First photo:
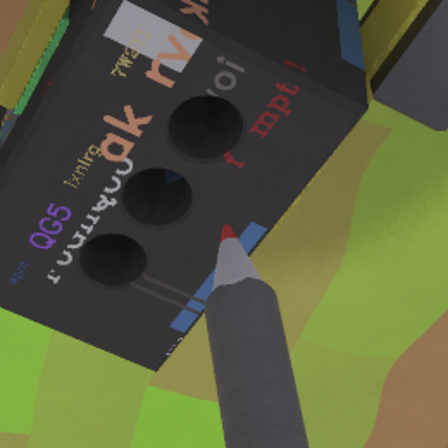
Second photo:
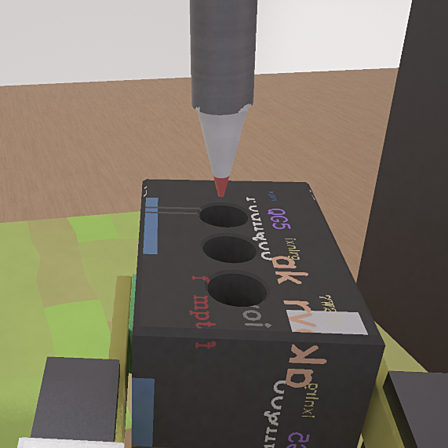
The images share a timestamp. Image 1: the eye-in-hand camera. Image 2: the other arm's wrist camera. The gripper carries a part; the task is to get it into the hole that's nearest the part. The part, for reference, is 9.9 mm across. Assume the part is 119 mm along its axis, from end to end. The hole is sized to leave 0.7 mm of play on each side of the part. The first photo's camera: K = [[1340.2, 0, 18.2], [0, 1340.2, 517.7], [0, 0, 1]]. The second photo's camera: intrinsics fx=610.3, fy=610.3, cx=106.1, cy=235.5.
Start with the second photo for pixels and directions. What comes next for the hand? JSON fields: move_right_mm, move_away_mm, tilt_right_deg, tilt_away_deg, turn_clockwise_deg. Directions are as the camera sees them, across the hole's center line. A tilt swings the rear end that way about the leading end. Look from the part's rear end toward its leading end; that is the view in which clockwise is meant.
{"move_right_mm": 4.5, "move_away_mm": -0.5, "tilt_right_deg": 4, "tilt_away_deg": 6, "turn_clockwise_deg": 0}
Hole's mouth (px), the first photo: [205, 129]
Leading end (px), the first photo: [226, 227]
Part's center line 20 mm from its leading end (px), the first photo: [243, 317]
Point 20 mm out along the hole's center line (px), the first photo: [203, 213]
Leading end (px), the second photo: [221, 195]
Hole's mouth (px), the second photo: [236, 287]
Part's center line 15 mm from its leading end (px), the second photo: [221, 118]
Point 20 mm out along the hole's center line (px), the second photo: [247, 194]
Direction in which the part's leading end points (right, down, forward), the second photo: [0.10, 0.81, 0.57]
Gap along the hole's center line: 19.1 mm
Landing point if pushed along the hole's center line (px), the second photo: [213, 283]
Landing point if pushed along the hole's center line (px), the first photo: [226, 147]
